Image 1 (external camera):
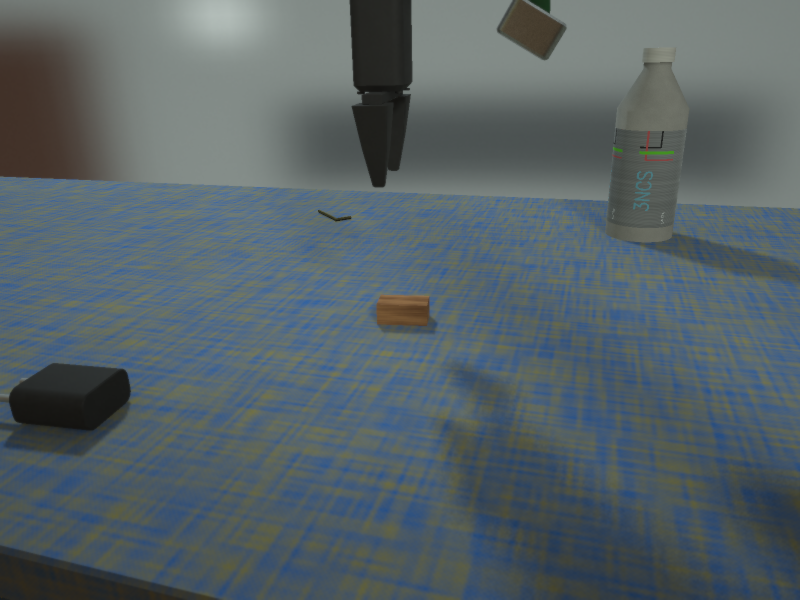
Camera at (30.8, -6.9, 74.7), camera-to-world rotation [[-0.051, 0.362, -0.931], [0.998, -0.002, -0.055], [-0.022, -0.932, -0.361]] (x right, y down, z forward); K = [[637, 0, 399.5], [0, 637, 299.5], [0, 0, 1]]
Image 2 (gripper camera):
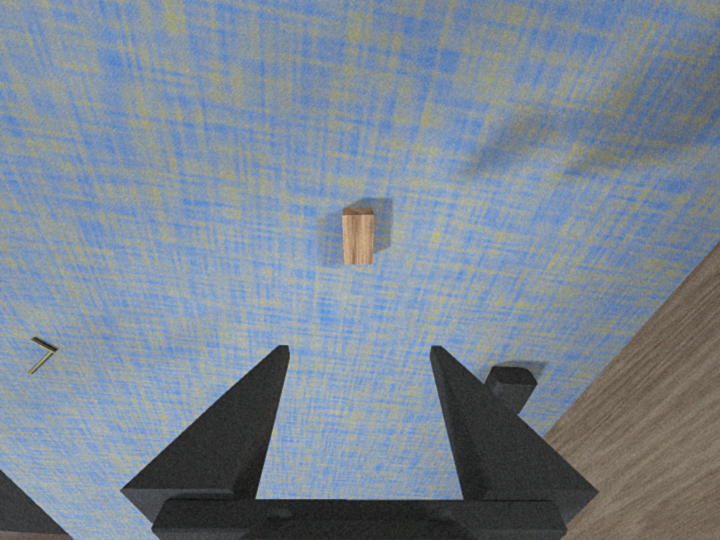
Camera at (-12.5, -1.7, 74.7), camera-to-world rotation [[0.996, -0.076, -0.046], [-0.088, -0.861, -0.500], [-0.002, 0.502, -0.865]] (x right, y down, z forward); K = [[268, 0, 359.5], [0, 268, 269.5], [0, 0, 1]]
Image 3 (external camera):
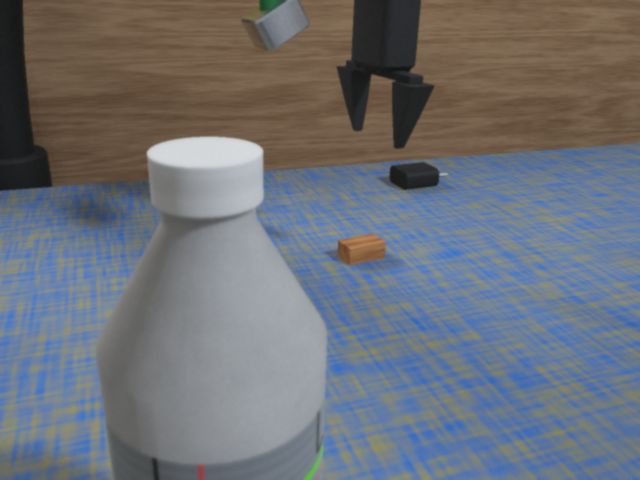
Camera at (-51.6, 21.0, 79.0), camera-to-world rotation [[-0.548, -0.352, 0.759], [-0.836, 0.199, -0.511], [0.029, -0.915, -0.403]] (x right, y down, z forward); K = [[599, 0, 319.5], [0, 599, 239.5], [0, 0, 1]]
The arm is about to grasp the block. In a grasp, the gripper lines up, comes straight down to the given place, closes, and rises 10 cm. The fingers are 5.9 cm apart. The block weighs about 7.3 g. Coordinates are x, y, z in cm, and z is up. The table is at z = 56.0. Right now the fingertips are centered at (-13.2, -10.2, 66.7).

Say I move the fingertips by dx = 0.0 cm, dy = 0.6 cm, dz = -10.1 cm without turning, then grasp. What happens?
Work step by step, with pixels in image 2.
Open fingertips: (319, 238) and (400, 239)
Their height above the table: 0.5 cm
Way in: clear.
The fingers overlap it by 1.0 cm from their tips.
Width at the pads: 2.0 cm
Once gripped, the pads press on it head-on.
Weight: about 7.3 g
Center of mass: (358, 236), 0.3 cm horizontally from the middle of where it's gripped
The pads can hold that.
Answer: It's held firmly, and lifts cleanly.

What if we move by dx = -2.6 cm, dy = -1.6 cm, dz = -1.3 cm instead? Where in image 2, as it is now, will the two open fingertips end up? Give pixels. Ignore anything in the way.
(250, 356) and (369, 356)

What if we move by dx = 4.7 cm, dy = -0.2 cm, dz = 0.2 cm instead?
(403, 350) and (547, 350)

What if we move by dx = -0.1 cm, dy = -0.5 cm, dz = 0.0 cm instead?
(289, 358) and (427, 358)
